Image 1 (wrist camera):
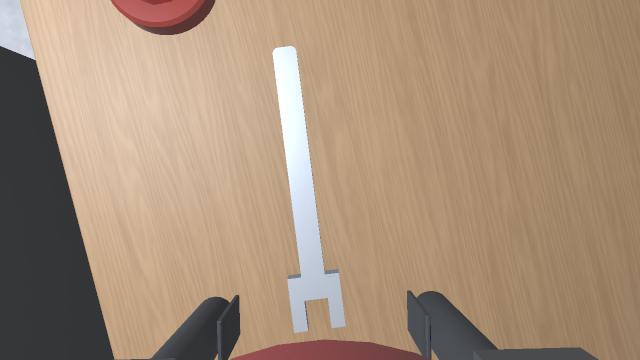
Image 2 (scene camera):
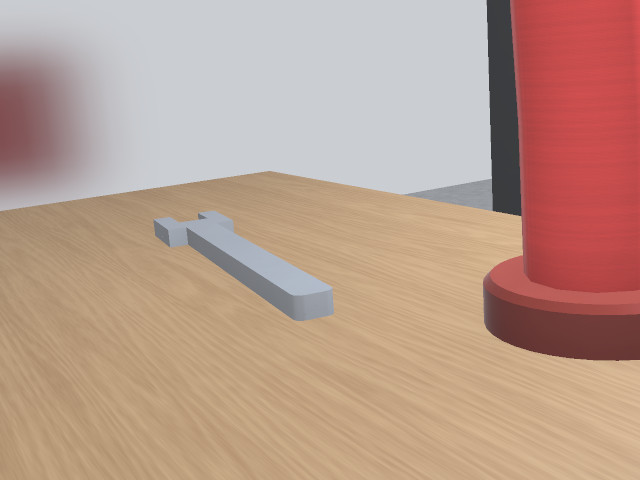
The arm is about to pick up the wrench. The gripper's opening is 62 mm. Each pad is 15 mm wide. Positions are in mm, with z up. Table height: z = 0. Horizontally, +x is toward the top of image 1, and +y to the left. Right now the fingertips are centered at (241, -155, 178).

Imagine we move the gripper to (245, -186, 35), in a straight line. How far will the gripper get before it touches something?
All the way

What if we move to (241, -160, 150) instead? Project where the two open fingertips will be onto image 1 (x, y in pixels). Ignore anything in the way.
(266, 289) and (404, 286)

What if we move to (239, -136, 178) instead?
(189, 319) and (356, 314)

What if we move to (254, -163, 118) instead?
(280, 246) and (395, 243)
